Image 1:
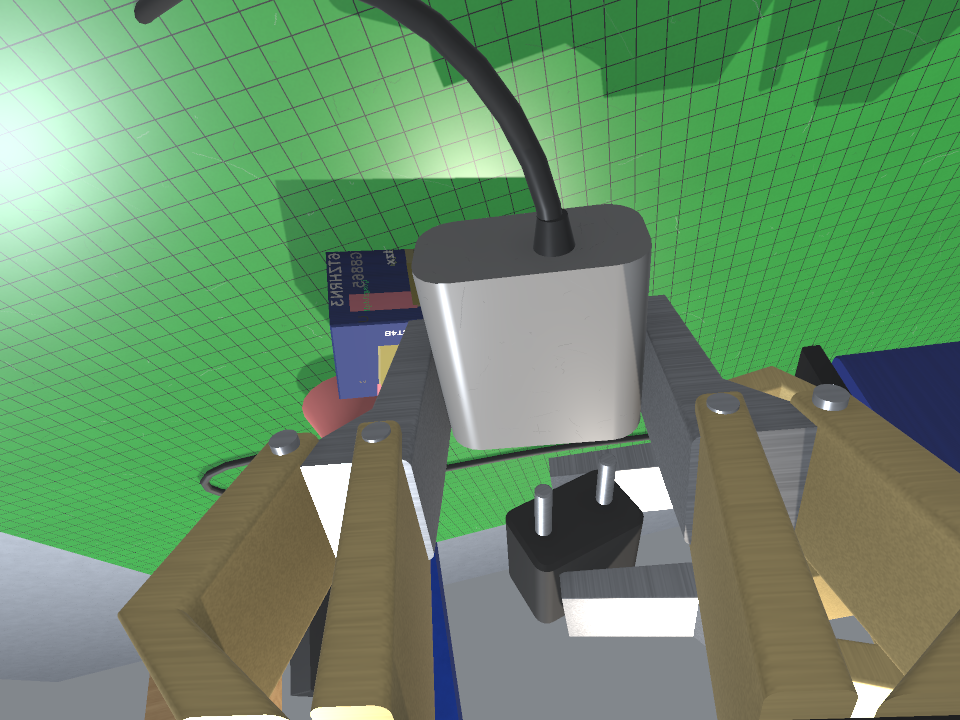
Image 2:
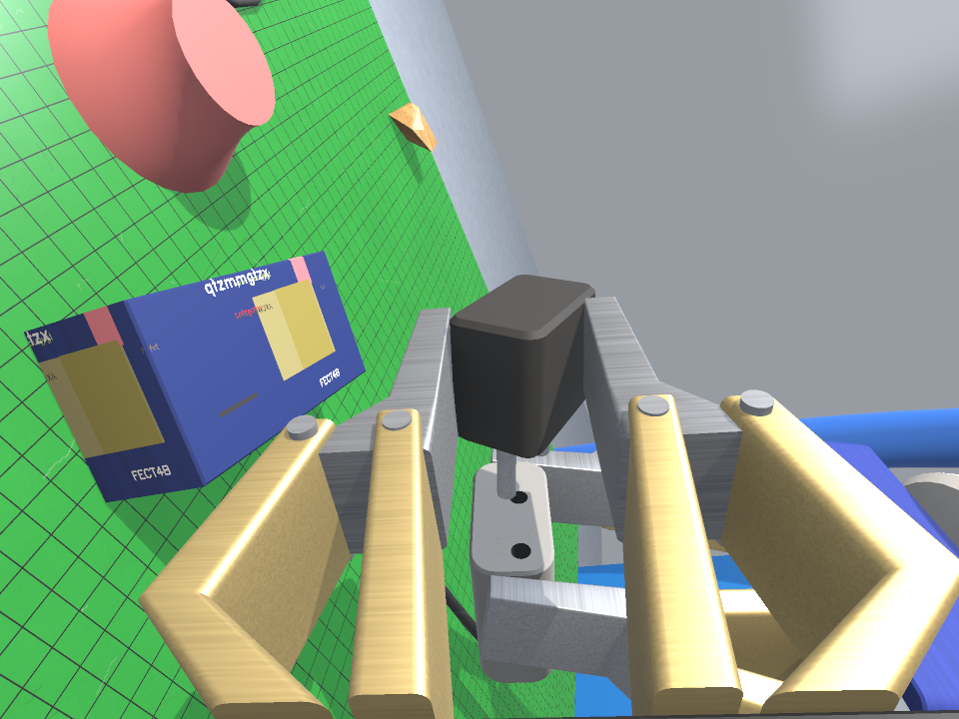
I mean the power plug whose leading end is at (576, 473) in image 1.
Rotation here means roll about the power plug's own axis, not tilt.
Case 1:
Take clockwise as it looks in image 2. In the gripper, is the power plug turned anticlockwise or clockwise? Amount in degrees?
28 degrees clockwise
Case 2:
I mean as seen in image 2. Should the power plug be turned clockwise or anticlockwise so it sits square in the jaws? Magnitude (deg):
28 degrees anticlockwise
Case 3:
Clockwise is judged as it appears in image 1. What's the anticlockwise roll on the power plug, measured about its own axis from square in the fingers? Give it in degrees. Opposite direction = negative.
28
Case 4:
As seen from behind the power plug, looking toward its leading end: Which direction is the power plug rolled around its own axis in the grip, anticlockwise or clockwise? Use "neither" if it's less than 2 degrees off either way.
Clockwise
